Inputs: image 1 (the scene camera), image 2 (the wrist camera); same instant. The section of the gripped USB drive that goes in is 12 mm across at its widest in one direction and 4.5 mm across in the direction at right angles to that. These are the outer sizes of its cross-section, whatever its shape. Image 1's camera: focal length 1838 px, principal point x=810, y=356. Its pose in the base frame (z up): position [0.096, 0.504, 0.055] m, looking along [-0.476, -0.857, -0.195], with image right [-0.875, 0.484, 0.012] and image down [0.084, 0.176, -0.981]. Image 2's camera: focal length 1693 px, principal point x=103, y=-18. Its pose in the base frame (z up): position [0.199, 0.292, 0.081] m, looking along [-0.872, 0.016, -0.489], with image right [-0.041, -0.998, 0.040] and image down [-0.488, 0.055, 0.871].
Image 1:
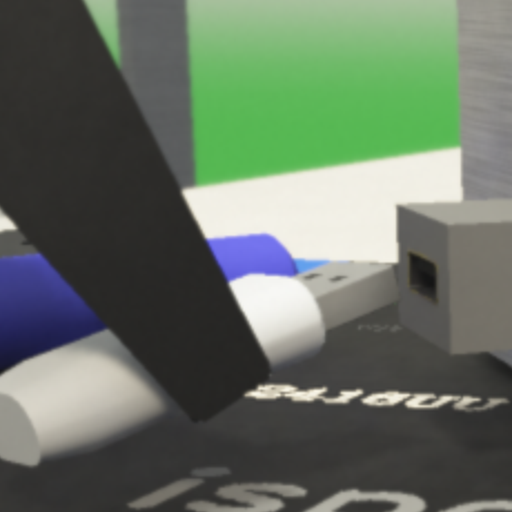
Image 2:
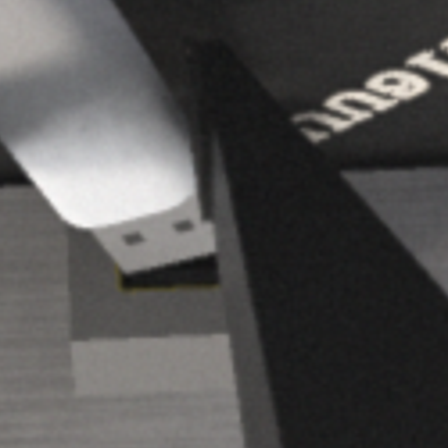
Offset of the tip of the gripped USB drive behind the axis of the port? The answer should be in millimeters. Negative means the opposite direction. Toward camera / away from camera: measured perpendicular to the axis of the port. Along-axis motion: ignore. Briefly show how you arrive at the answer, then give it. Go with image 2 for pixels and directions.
Image 2: tip at x=178, y=242, port at x=177, y=265
Image 1: tip at x=368, y=279, port at x=422, y=276
Let g be the gap along the axis, d the offset away from image 2's camera, and s the offset to the right in image 2
s ≈ 0.0 mm
In image 2 it looks 2.3 mm out along the axis: 0.34 g + 0.94 d = 2.3
In image 1 it looks 6.4 mm out along the axis: 0.96 g + 0.07 d + 0.25 s = 6.4
Solving: g = 6.7 mm, d = 0.0 mm
So: 0.0
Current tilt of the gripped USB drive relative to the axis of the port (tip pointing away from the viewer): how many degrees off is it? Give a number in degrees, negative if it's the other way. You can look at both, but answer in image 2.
-11
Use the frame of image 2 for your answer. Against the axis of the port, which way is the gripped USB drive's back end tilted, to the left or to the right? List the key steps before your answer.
Tip at x=178, y=242
30 mm back along its center line: x=54, y=71
If it were straight, that would be at x=187, y=119
The difference has a component of 137.6 px to the left
At about 11.49 px/mm, that's 137.6 / 11.49 = 12.0 mm
Its back end leans asin(12.0 / 30) = 24° that way, so its tip points to the right
So: left
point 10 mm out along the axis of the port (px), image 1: x=339, y=281
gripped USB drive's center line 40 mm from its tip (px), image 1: x=64, y=403
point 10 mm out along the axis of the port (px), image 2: x=179, y=231
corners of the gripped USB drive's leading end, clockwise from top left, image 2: x=123, y=237, x=233, y=210, x=236, y=248, x=124, y=275
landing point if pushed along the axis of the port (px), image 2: x=177, y=265
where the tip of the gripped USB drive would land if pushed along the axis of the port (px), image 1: x=422, y=276
